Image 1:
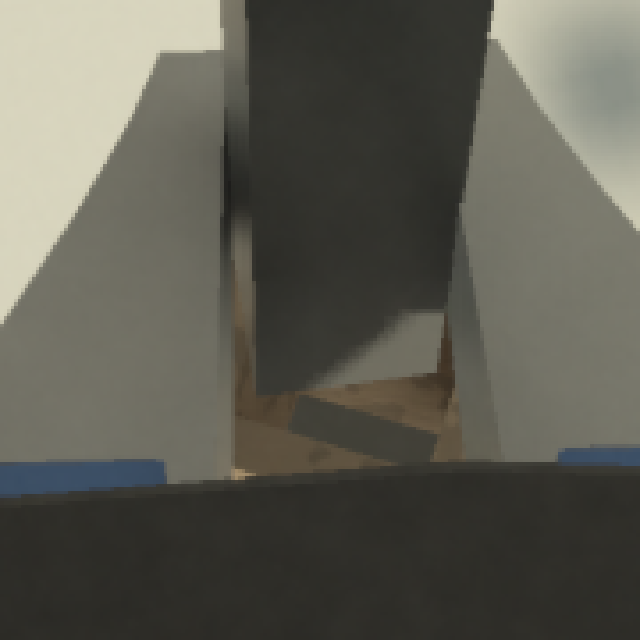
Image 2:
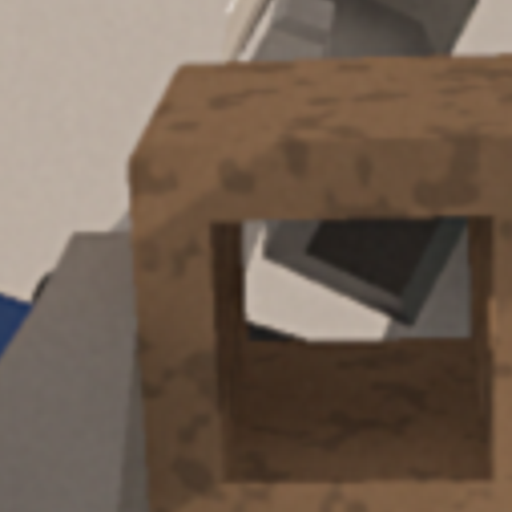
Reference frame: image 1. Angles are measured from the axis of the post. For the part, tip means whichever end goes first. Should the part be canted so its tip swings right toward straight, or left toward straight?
Right

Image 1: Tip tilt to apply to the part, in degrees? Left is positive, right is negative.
-2°

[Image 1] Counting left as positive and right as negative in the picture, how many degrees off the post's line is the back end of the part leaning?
-2°

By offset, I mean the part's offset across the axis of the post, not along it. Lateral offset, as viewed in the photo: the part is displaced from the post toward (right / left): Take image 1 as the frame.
Right

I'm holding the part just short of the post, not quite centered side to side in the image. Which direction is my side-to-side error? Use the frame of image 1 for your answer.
Rightward.

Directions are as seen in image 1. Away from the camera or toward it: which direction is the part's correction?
Toward the camera.

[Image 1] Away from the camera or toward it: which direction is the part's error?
Away from the camera.
